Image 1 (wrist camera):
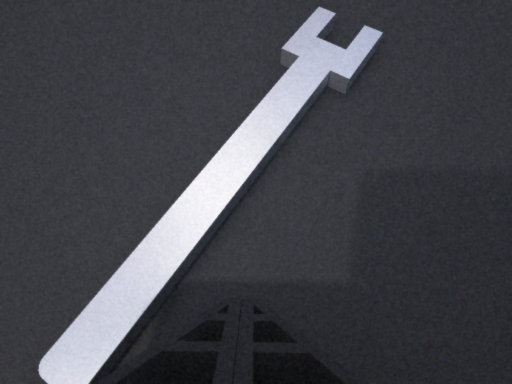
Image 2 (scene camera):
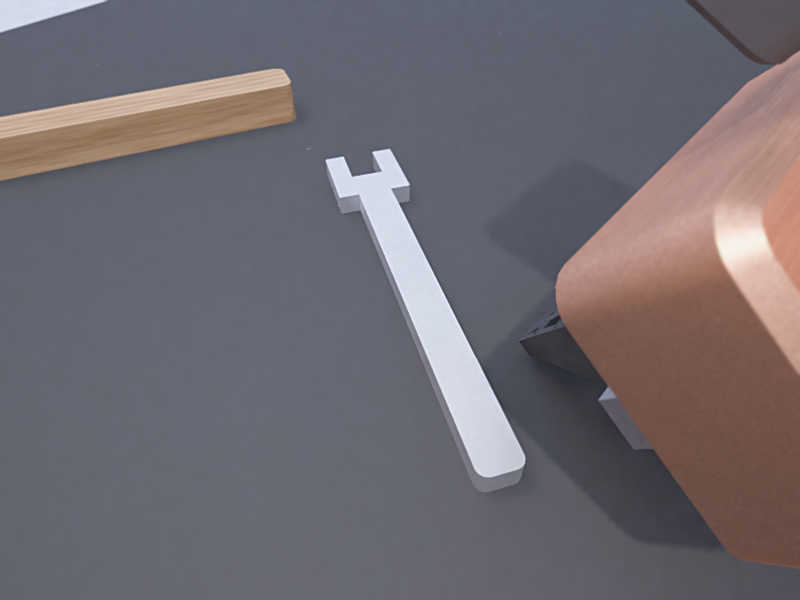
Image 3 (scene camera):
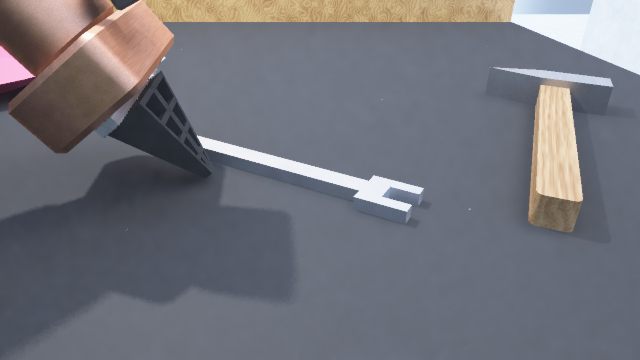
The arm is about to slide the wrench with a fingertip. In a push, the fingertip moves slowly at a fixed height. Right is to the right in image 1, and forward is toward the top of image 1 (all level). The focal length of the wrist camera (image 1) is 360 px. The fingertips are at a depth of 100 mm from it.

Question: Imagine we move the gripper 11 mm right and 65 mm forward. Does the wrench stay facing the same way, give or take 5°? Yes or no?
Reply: Yes
